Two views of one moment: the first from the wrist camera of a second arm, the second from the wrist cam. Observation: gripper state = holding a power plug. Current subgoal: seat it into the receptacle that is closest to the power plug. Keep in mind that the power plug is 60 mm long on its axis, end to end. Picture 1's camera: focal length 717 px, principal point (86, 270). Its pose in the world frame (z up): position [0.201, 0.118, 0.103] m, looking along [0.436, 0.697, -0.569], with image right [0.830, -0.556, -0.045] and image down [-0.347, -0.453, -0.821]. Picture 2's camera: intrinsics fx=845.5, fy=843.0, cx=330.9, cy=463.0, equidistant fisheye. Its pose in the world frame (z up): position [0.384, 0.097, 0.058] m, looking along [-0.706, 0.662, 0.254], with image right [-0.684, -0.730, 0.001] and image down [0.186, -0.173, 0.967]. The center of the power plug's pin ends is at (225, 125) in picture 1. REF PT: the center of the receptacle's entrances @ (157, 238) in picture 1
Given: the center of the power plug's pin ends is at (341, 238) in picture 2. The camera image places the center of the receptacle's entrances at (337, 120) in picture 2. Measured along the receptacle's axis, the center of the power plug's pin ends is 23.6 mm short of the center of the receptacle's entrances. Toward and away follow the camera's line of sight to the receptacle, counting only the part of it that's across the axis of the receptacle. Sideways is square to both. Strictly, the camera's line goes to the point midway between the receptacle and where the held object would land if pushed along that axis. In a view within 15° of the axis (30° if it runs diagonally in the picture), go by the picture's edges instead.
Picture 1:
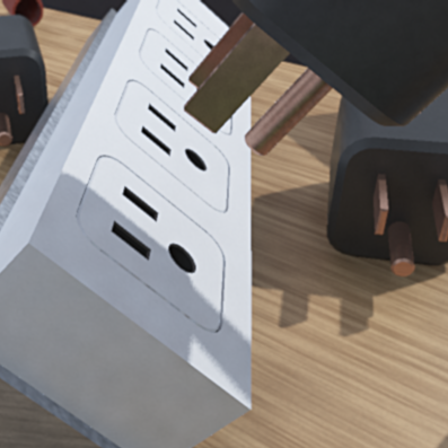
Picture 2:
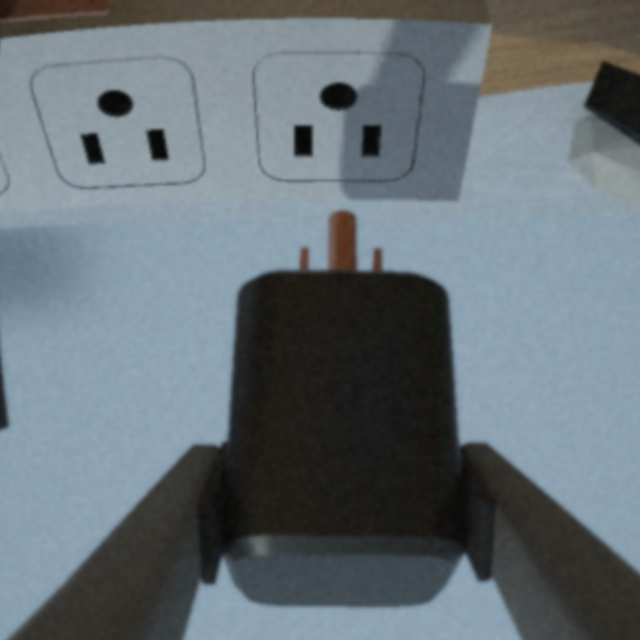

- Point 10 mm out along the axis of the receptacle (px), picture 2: (338, 157)
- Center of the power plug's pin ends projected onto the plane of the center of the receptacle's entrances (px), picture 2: (338, 146)
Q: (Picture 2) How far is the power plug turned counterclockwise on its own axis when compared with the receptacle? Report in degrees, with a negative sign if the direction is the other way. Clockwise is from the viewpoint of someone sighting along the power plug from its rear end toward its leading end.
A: 0
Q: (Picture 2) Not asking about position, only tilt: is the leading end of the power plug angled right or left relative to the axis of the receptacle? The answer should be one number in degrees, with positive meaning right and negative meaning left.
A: 1
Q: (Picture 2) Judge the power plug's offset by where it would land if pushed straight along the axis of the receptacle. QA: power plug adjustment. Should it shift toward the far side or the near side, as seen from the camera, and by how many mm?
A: Near side, 6.5 mm
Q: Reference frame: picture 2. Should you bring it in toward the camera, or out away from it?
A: In toward the camera
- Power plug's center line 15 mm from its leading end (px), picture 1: (293, 50)
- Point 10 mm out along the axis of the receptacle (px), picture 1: (196, 203)
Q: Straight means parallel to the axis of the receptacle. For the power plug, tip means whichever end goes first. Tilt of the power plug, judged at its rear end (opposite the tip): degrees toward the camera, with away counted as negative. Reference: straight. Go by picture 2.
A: -3°
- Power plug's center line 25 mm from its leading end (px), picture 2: (341, 364)
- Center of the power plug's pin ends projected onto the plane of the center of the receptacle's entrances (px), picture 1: (130, 217)
